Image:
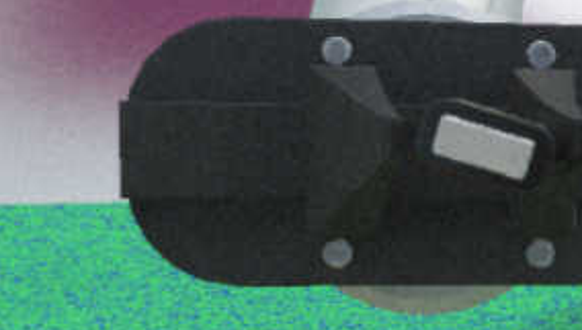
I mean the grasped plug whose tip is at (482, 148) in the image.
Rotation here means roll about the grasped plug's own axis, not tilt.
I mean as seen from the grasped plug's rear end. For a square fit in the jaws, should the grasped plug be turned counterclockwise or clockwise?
clockwise
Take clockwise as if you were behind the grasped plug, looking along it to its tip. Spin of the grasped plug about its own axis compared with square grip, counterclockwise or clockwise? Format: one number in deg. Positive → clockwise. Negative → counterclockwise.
-16
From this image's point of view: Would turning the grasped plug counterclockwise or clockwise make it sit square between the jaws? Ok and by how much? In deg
counterclockwise, 16°
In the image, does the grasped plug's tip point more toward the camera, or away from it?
toward
